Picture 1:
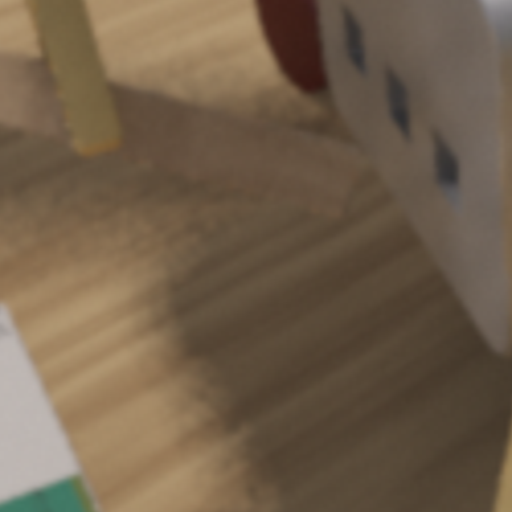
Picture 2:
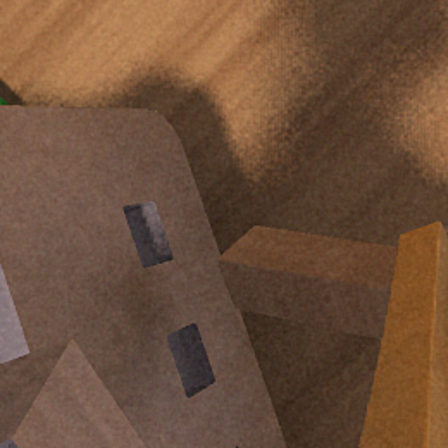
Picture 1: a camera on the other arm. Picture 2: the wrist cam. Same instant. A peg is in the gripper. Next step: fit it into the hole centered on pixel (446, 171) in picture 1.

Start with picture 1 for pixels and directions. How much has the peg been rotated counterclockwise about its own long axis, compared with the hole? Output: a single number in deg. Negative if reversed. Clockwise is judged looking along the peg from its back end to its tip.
+25
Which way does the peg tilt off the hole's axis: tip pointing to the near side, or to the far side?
Near side
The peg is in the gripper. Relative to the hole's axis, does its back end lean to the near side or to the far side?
Far side
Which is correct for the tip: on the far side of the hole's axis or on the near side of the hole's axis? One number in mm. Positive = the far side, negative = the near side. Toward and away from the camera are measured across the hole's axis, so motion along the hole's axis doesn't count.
+10.3
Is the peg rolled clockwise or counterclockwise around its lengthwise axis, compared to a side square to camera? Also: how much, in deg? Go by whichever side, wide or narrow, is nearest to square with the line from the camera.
Unclear from this view: somewhere between 23 degrees clockwise and 6 degrees counterclockwise. I'd look again from closer, or from another side.
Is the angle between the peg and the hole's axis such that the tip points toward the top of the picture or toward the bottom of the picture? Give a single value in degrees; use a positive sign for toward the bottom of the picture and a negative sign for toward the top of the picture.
+30
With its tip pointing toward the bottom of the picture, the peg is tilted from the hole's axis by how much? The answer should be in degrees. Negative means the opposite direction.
+30
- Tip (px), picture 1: (353, 183)
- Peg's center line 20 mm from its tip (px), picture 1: (207, 142)
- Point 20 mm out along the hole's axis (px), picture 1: (301, 208)
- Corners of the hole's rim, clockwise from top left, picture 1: (432, 124), (457, 159), (461, 219), (436, 182)
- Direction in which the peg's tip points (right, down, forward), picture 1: [0.93, 0.27, 0.23]
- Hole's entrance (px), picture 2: (148, 233)
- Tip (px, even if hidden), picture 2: (243, 266)
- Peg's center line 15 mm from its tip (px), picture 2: (321, 280)
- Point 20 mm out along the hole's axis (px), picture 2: (268, 188)
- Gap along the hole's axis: 10.4 mm
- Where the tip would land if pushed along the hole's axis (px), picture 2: (183, 288)
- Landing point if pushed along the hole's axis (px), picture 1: (424, 165)
